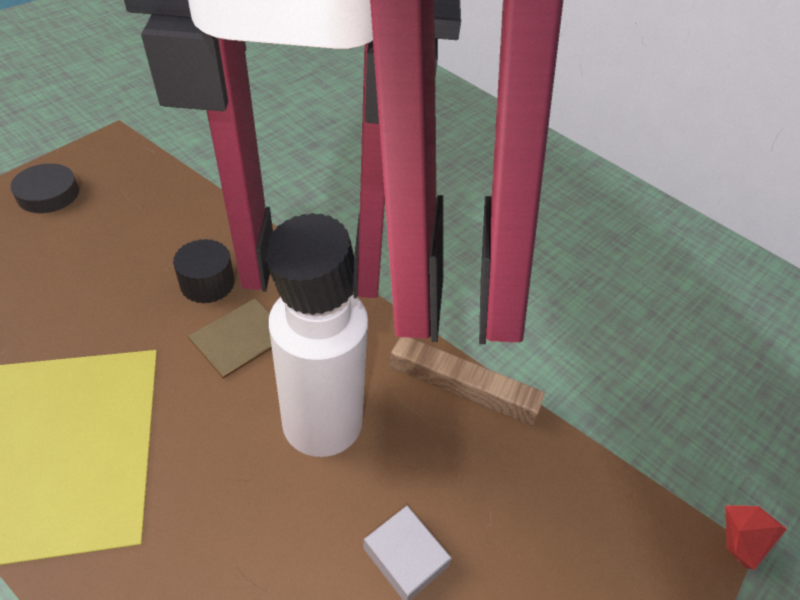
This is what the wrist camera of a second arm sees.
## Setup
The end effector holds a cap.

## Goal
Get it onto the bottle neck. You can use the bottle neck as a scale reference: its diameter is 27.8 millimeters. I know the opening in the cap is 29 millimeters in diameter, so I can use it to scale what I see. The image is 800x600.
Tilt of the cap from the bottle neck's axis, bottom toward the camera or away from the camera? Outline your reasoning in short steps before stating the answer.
Bottom at (318, 280)
20 mm back along its center line: (308, 249)
If it were straight, that would be at (316, 245)
The difference has a component of 2.9 px toward the camera
At about 1.84 px/mm, that's 2.9 / 1.84 = 1.6 mm
Its tail end leans asin(1.6 / 20) = 5° that way, so its bottom points away from the camera
Final answer: away
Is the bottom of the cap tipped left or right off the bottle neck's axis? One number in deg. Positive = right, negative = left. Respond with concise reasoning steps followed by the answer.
Bottom at (318, 280)
20 mm back along its center line: (308, 249)
If it were straight, that would be at (316, 245)
The difference has a component of 9.0 px left
At about 2.63 px/mm, that's 9.0 / 2.63 = 3.4 mm
Its tail end leans asin(3.4 / 20) = 10° that way, so its bottom points right
Final answer: 10
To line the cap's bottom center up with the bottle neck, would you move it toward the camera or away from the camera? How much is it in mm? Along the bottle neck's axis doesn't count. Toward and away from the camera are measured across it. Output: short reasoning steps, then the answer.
Bottom at (318, 280), bottle neck at (317, 295)
Gap along the axis ≈ 7.5 mm
Pushed straight on, it lands at (318, 293)
Its miss has a component of 2.0 px away from the camera
Scale that way ≈ 1.8 px/mm
Offset = 2.0 / 1.8 = 1.1 mm
Final answer: toward, 1.1 mm
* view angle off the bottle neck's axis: 41°
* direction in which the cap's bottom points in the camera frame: [0.09, 0.57, 0.81]
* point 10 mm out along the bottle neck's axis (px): (317, 278)
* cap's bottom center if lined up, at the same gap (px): (317, 282)
